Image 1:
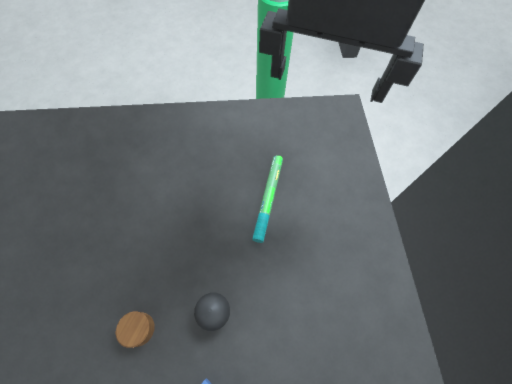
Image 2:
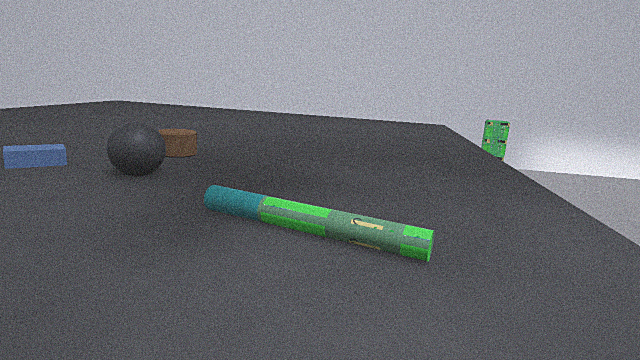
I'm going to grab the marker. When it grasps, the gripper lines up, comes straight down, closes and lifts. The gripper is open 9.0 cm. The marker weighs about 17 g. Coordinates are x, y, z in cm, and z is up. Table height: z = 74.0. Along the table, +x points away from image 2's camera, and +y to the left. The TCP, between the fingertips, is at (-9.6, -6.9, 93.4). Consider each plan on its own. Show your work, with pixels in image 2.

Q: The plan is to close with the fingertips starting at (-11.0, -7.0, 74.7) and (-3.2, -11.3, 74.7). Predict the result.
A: Open fingertips: (375, 281) and (429, 222)
Their height above the table: 0.7 cm
Way in: clear.
The fingers overlap it by 0.9 cm from their tips.
Width at the pads: 1.5 cm
Once gripped, the pads press on it head-on.
Weight: about 17 g
Center of mass: (307, 218), 6.0 cm horizontally from the middle of where it's gripped
The pads can hold that.
Answer: It's held firmly, and lifts cleanly.

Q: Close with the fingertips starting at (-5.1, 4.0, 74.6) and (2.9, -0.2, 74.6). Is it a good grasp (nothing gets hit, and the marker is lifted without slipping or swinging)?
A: Open fingertips: (162, 219) and (259, 186)
Their height above the table: 0.6 cm
Way in: clear.
The fingers overlap it by 1.0 cm from their tips.
Width at the pads: 1.6 cm
Once gripped, the pads press on it head-on.
Weight: about 17 g
Center of mass: (307, 218), 6.5 cm horizontally from the middle of where it's gripped
The pads can hold that.
Answer: Yes.
